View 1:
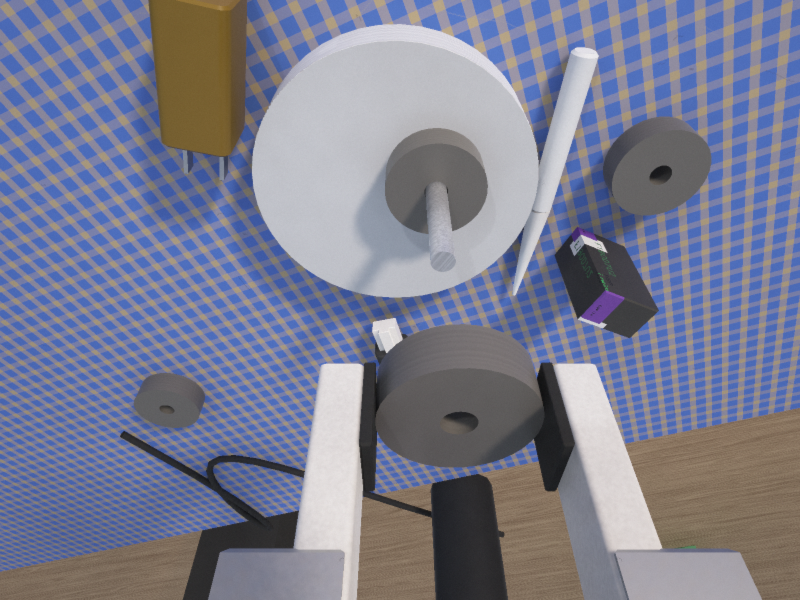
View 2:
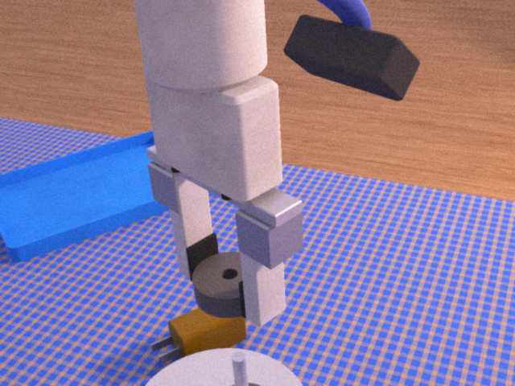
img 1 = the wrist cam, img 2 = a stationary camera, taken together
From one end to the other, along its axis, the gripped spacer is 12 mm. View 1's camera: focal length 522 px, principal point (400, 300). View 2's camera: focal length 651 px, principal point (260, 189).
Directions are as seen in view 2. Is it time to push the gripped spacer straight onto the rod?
Yes. It's lined up and straight, so guide it straight on.
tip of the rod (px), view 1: (443, 261)
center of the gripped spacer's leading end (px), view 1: (454, 378)
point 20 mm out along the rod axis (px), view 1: (447, 308)
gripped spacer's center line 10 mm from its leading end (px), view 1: (458, 414)
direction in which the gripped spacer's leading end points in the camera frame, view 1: [0.00, -0.67, 0.74]
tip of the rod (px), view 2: (238, 356)
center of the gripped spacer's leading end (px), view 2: (231, 293)
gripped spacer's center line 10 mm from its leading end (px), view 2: (229, 277)
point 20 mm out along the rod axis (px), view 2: (235, 328)
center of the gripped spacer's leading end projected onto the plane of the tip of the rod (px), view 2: (238, 356)
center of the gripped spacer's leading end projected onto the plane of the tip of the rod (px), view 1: (443, 262)
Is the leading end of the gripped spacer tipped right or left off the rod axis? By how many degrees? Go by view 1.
0.0 degrees
